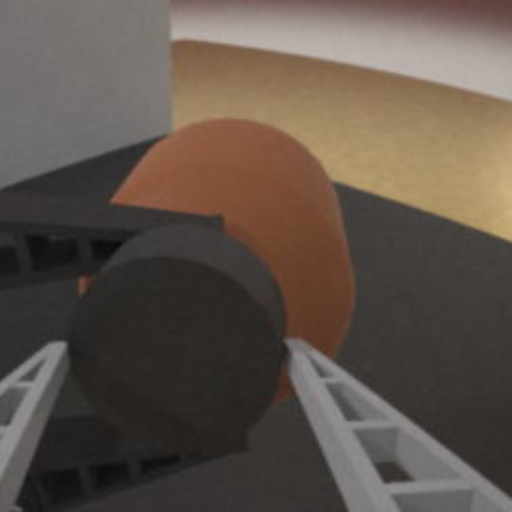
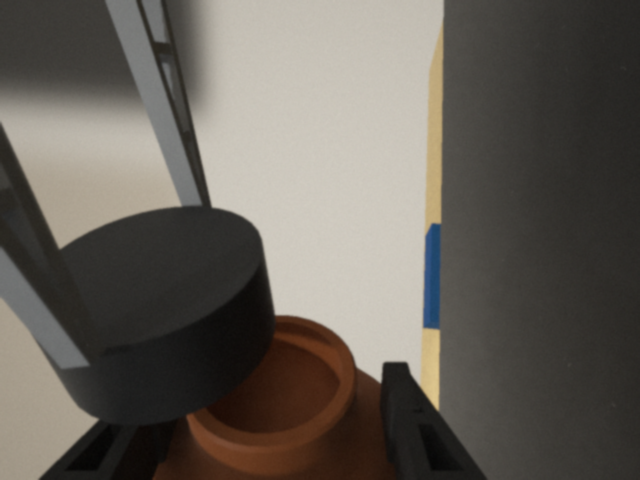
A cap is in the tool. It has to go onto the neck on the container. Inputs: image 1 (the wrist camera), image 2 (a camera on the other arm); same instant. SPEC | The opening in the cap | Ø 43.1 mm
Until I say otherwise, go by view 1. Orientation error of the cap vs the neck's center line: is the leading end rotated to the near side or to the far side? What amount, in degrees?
2° to the far side
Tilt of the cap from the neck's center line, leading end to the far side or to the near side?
far side
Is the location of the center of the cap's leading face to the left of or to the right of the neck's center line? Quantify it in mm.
6 mm left
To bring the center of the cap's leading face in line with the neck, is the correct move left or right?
right
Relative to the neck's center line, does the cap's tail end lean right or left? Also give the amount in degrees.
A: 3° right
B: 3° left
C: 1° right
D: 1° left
B
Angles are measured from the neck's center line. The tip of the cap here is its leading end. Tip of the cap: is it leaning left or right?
Right.
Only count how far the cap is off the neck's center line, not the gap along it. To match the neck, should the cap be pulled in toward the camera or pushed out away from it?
Pushed out
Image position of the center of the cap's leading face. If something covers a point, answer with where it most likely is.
(188, 318)
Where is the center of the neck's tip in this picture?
(197, 371)
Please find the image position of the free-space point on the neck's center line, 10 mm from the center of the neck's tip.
(192, 392)
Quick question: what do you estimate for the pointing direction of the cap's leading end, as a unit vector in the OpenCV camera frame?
[0.17, -0.48, 0.86]
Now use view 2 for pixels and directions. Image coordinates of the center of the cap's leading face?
(175, 333)
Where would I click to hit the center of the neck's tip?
(271, 369)
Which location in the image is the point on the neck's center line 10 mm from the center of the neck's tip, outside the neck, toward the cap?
(267, 339)
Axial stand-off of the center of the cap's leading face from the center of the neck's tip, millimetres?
10 mm
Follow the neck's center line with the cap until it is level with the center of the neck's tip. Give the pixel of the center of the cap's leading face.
(183, 364)
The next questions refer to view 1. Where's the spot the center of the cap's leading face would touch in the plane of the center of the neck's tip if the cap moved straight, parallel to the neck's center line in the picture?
(194, 298)
